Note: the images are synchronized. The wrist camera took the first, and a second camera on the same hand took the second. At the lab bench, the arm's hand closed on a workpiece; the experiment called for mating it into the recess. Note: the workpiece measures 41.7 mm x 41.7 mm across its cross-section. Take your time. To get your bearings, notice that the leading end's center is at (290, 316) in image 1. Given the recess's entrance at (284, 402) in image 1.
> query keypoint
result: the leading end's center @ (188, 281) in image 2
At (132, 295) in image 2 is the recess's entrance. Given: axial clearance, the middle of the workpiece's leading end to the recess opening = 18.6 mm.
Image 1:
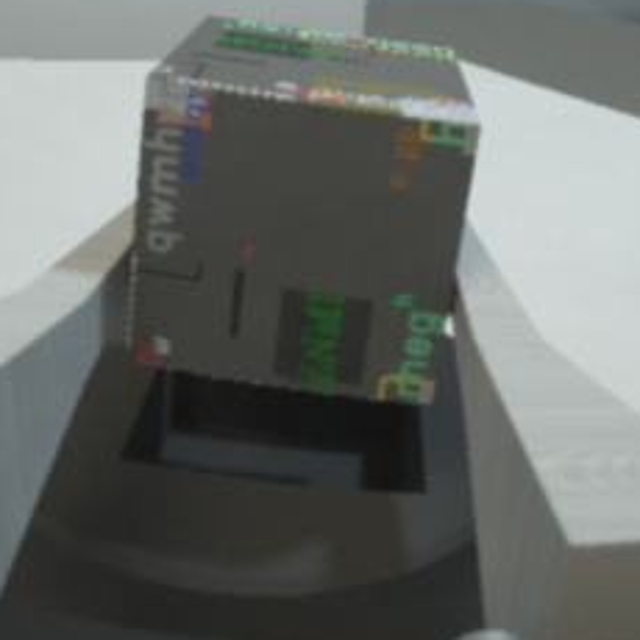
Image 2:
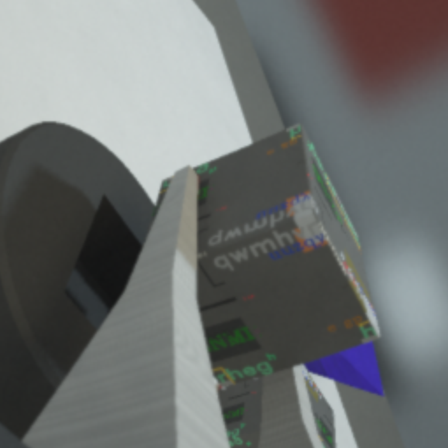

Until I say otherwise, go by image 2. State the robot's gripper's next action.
Tilt the workpiece's rear end 3° toward the top of the picture, pivoting on its leading end. Move the workpiece 1.7 mm toward the top of the picture and 2.5 mm away from the viewer. Then push it straight in.
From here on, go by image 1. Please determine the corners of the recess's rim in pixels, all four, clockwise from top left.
(176, 324), (414, 350), (427, 494), (118, 458)
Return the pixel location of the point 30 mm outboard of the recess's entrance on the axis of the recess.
(296, 244)
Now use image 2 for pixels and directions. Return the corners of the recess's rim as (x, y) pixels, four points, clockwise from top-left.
(103, 193), (181, 296), (166, 402), (64, 292)
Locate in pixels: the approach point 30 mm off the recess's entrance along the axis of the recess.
(227, 259)
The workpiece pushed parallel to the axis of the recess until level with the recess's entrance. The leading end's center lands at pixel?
(130, 302)
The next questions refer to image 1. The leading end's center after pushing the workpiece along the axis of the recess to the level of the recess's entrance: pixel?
(282, 412)
